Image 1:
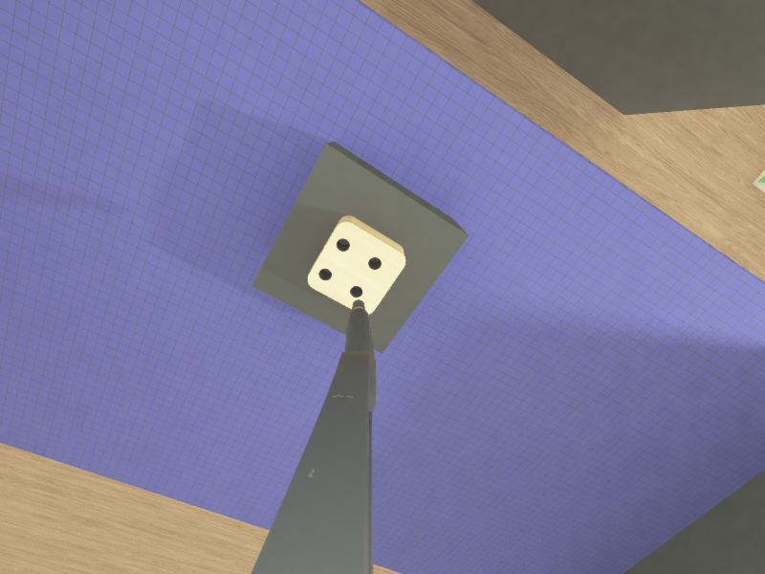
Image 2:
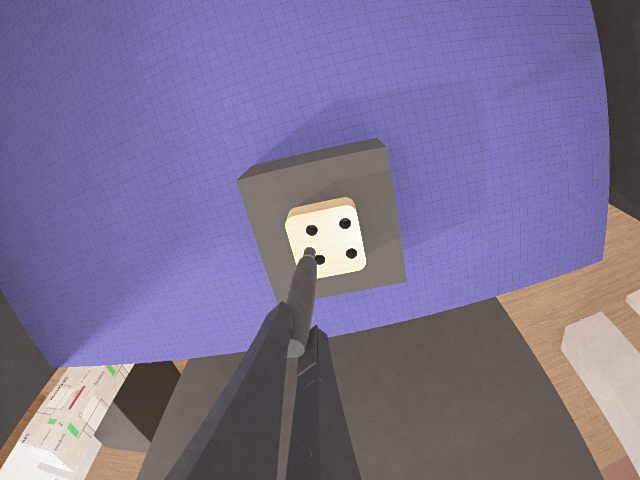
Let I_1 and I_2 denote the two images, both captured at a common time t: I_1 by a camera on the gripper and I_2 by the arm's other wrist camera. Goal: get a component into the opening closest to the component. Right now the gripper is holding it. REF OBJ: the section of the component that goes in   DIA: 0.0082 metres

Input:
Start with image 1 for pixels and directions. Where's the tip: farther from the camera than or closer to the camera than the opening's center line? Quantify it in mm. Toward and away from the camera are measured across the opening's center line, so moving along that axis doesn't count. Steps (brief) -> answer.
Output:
Image 1: tip at [358, 305], opening at [356, 291]
Image 2: tip at [309, 251], opening at [311, 230]
Let g be the gap along the axis, d the offset away from image 1's camera, and s the offset to the right in image 1
s ≈ 2.5 mm
In image 1 it looks 8.2 mm out along the axis: 0.41 g + 0.91 d - 0.01 s = 8.2
In image 2 it looks 14.6 mm out along the axis: 0.39 g - 0.65 d + 0.65 s = 14.6
Solving: g = 27.6 mm, d = -3.4 mm
=> 3.4 mm closer

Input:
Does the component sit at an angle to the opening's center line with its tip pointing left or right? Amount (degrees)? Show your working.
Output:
Tip at [358, 305]
50 mm back along its center line: [359, 347]
If it were straight, that would be at [354, 348]
The difference has a component of 5.5 px right
At about 1.95 px/mm, that's 5.5 / 1.95 = 2.8 mm
Its tail end leans asin(2.8 / 50) = 3° that way, so its tip points left
=> 3 degrees left

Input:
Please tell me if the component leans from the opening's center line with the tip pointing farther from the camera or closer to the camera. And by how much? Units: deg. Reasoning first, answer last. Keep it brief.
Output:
If it were straight, the component would be seen about 26° from end-on
It's seen about 26° from end-on
Its tail end leans 26 - 26 = 0°
=> 0 degrees
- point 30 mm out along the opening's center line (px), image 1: [353, 311]
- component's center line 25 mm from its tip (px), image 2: [306, 271]
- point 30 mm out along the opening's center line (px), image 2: [309, 247]
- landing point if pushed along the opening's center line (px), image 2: [311, 235]
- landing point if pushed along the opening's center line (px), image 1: [360, 287]
